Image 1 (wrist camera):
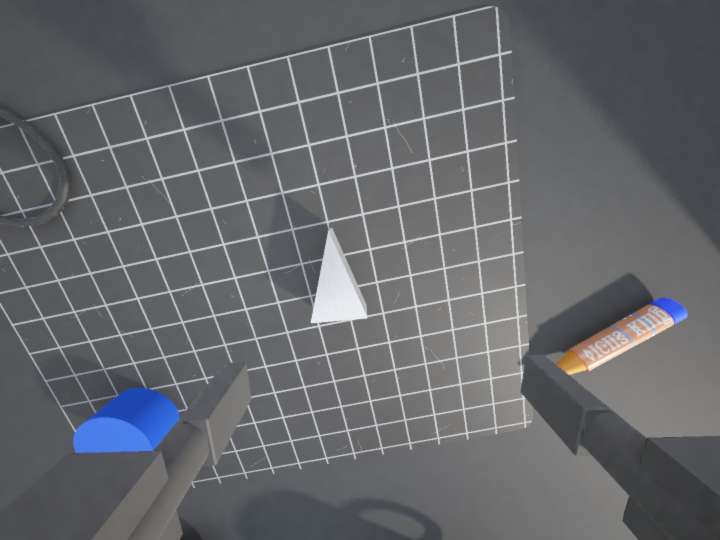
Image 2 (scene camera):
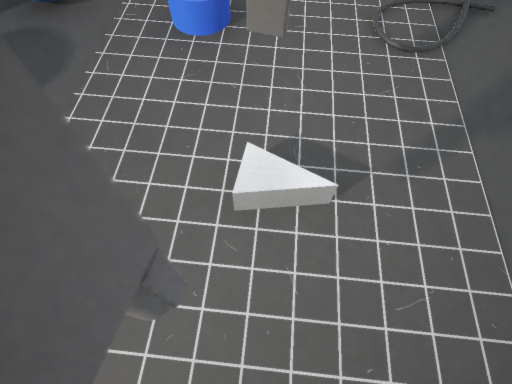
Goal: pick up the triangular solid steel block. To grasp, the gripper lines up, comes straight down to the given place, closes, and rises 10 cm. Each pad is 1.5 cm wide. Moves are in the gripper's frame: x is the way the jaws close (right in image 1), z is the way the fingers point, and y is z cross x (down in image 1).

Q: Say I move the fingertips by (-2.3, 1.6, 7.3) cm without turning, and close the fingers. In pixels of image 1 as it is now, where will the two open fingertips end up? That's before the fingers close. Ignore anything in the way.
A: (261, 332) and (421, 328)

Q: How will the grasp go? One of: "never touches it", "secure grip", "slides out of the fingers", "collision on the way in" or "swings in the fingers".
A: never touches it

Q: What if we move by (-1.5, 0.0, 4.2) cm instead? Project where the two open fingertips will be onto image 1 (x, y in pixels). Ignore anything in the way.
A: (251, 331) and (448, 326)

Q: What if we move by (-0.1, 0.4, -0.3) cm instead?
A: (246, 394) and (523, 387)

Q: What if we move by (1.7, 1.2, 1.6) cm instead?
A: (302, 380) and (534, 374)

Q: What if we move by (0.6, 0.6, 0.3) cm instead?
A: (269, 387) and (531, 381)
